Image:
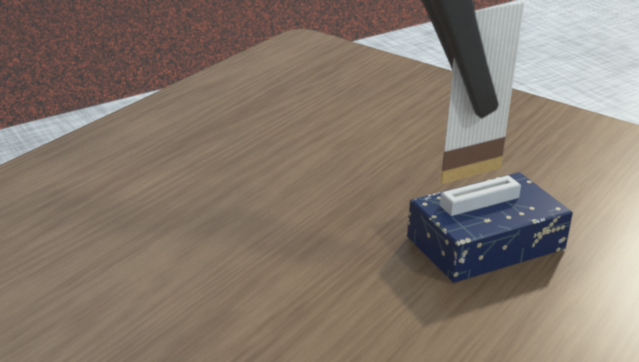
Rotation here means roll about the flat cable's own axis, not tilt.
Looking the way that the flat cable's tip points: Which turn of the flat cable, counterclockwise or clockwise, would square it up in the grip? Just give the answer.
Clockwise

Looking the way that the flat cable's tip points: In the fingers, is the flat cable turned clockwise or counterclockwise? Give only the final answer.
Counterclockwise

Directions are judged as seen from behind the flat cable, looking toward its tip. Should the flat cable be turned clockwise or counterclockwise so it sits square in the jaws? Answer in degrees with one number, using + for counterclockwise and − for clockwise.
-6

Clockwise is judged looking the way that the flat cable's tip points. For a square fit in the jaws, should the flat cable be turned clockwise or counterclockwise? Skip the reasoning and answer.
Clockwise
